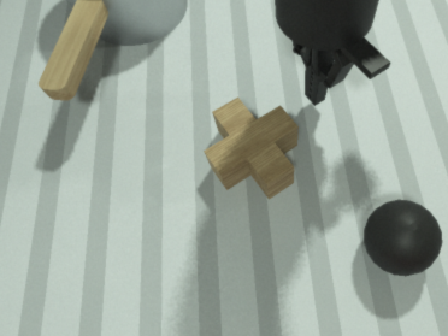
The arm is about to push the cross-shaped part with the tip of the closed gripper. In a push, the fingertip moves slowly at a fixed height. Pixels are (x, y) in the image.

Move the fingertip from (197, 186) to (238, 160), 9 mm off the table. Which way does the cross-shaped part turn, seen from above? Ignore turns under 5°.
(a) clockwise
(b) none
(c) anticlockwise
b
